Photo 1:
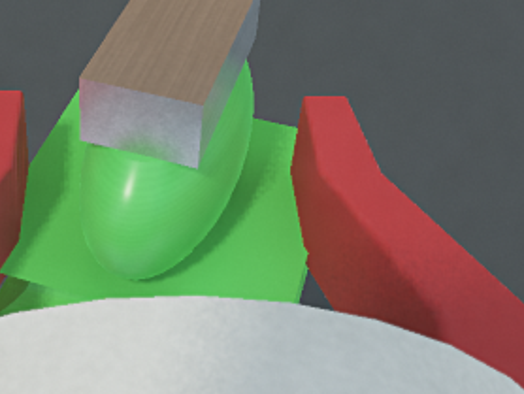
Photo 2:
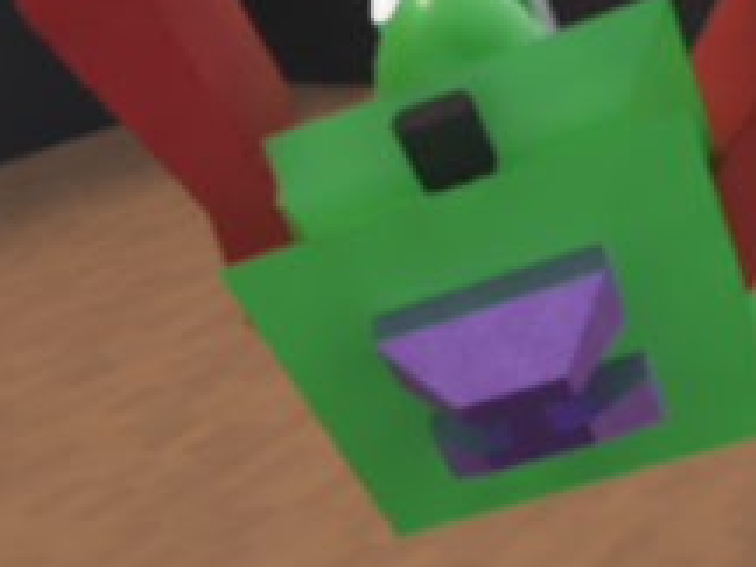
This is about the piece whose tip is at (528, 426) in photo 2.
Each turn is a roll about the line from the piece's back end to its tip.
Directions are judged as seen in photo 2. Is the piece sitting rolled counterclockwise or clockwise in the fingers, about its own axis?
counterclockwise
